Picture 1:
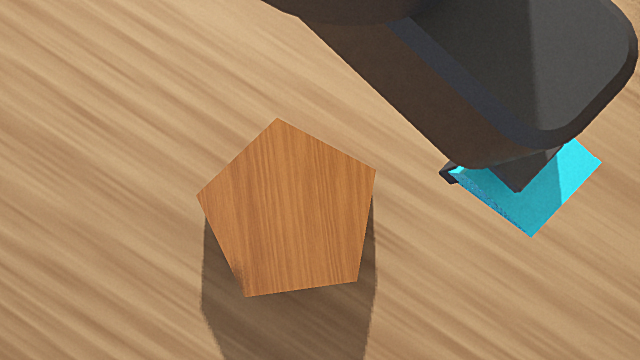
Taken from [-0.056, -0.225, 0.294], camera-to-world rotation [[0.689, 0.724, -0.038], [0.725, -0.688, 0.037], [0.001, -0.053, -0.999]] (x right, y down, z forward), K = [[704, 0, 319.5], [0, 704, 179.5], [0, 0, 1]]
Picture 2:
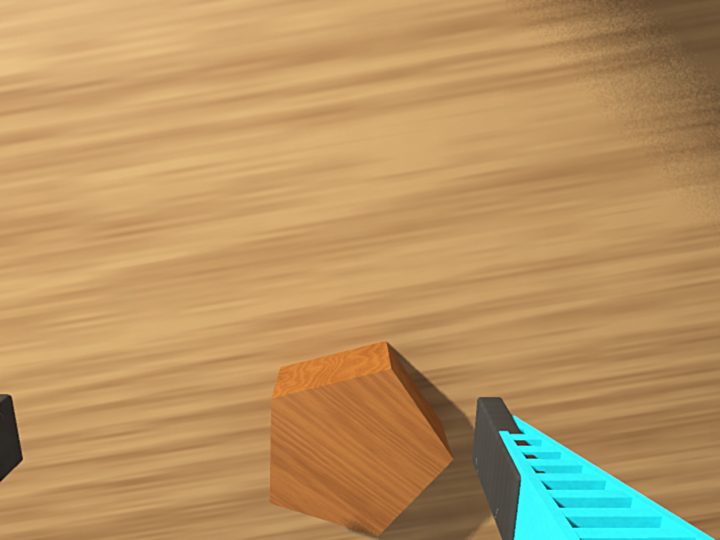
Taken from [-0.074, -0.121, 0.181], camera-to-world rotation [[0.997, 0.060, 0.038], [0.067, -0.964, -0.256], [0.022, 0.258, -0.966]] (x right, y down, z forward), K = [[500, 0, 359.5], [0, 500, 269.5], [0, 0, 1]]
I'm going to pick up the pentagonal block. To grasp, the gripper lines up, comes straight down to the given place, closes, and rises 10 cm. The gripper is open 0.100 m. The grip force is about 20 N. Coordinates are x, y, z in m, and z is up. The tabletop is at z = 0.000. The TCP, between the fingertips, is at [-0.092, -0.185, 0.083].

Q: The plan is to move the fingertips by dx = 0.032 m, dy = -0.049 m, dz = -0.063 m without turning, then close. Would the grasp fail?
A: No.

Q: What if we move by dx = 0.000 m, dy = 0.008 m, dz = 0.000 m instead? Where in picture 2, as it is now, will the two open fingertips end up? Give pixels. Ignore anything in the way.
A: [15, 395] and [478, 397]

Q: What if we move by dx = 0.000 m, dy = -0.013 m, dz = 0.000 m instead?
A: [25, 478] and [466, 479]

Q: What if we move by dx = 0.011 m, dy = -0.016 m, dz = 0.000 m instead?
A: [78, 492] and [514, 492]

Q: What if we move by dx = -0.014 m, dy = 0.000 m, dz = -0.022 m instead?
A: [18, 377] and [402, 379]

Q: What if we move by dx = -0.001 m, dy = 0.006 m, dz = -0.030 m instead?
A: [82, 347] and [446, 349]

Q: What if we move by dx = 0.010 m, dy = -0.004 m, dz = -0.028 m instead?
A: [121, 384] and [482, 387]
